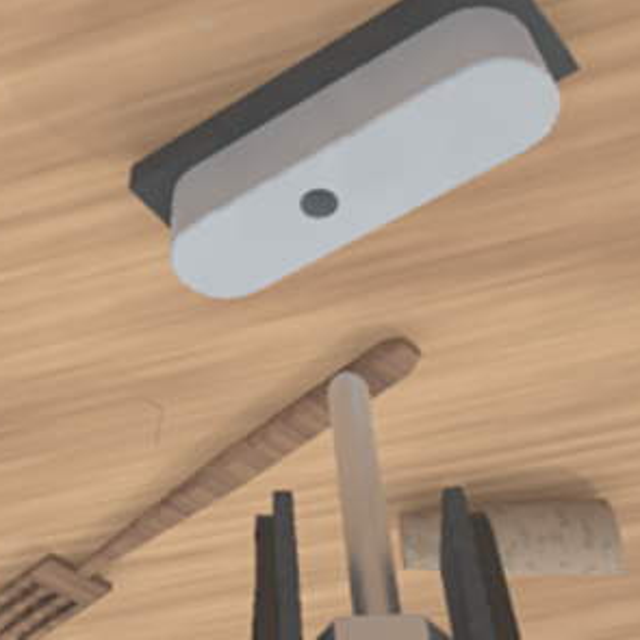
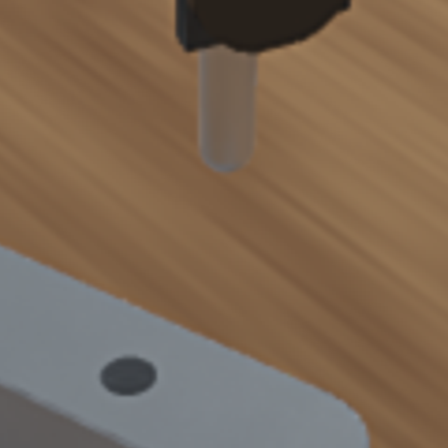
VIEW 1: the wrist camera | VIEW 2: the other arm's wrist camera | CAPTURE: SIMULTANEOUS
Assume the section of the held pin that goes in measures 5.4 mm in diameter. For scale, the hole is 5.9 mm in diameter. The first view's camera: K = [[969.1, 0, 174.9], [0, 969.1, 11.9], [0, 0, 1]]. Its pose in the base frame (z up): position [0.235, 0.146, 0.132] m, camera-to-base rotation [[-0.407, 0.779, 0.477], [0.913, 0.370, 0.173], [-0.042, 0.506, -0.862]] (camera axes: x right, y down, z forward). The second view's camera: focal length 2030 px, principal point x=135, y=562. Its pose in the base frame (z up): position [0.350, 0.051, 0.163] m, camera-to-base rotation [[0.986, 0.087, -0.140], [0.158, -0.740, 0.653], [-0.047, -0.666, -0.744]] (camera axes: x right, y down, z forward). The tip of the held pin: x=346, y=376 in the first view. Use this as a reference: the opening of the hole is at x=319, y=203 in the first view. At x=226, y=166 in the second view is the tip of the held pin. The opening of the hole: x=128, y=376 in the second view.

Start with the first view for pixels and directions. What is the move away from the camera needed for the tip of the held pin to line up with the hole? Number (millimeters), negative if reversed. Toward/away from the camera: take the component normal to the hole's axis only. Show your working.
The first view: tip at x=346, y=376, hole at x=319, y=203
The second view: tip at x=226, y=166, hole at x=128, y=376
Let g be the gap along the axis, d the offset away from the first view's camera, and s the offset to the right in the first view
s ≈ 0.7 mm
In the first view it looks 23.5 mm out along the axis: 0.67 g + 0.75 d = 23.5
In the second view it looks 10.8 mm across the axis (right is positive): 0.93 d - 0.38 s = 10.8
Solving: g = 21.8 mm, d = 11.9 mm
=> -11.9
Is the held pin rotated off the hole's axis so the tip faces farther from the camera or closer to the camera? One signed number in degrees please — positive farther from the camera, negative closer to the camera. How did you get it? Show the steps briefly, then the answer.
If it were straight, the held pin would be seen about 51° from end-on
It's seen about 53° from end-on
Its back end leans 53 - 51 = 2° farther from the camera, so its tip points closer to the camera
=> -2
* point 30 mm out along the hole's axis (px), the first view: x=340, y=367
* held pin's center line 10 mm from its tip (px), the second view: x=227, y=79
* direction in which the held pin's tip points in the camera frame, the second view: [0.02, 0.67, 0.74]
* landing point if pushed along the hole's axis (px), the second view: x=229, y=335
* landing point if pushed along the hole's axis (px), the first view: x=331, y=261
